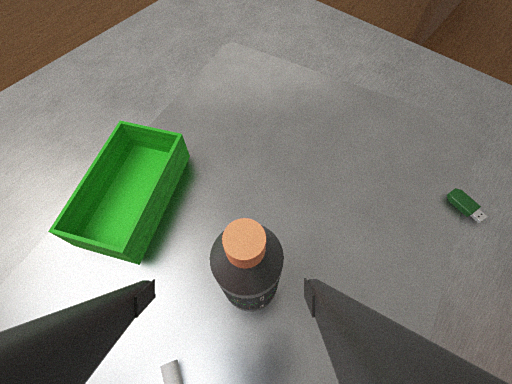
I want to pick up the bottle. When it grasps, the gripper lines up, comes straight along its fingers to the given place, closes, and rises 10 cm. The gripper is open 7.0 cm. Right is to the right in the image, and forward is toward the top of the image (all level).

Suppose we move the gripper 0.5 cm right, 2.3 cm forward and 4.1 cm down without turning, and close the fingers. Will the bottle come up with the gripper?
No.
